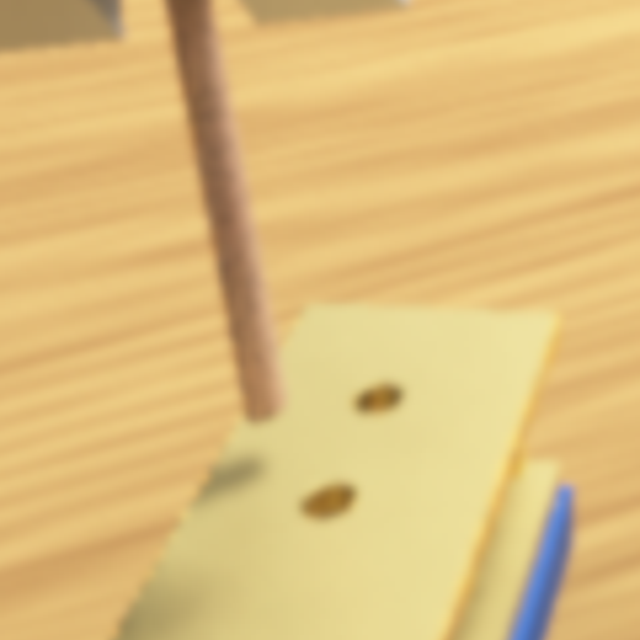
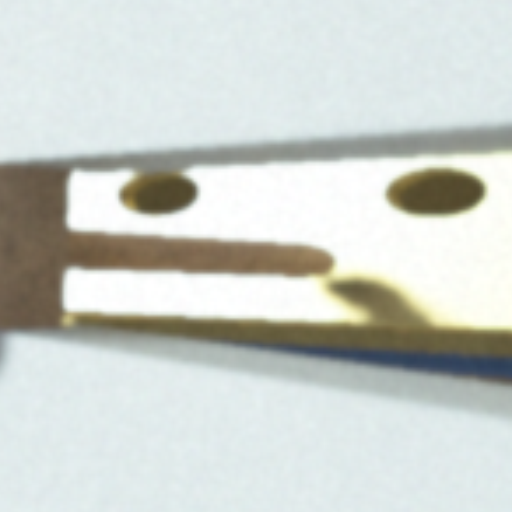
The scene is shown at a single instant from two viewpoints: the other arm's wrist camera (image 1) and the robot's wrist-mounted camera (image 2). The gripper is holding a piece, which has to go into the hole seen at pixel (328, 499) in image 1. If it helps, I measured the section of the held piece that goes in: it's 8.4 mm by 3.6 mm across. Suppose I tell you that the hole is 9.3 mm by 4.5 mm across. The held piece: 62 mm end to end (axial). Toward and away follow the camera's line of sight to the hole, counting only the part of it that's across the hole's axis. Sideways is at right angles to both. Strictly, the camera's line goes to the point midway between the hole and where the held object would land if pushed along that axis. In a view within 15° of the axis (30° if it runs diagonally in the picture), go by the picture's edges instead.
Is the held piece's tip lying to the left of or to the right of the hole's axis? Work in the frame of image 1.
left
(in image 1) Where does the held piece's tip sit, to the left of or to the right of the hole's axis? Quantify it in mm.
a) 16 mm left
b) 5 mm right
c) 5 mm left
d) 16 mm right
c
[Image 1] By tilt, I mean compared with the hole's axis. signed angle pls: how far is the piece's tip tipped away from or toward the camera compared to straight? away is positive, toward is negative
-2.1°
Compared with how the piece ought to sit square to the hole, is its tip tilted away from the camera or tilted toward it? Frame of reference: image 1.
Toward it
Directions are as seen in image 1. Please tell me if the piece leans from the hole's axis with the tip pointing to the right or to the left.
right
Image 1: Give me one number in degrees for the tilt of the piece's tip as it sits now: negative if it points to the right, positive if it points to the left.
-8.3°
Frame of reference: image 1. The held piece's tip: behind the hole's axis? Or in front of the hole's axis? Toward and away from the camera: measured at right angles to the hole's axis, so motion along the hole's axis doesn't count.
behind
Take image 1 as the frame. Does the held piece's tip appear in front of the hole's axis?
no
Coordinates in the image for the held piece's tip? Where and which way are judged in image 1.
(267, 408)
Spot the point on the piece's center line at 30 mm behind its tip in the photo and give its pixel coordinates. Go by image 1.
(203, 75)
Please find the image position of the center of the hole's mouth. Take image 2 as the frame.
(434, 192)
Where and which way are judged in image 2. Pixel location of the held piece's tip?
(295, 260)
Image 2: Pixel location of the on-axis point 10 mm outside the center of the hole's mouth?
(383, 169)
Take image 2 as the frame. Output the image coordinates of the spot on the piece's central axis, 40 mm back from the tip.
(31, 247)
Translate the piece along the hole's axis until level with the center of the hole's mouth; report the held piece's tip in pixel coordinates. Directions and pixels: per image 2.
(320, 269)
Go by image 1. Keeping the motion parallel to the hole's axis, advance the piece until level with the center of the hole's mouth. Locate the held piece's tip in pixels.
(269, 457)
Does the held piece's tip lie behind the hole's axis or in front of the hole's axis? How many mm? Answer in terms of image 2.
behind, 7 mm
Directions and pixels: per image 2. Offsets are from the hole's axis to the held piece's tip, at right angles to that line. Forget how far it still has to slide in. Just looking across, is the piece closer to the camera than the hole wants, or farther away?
farther away
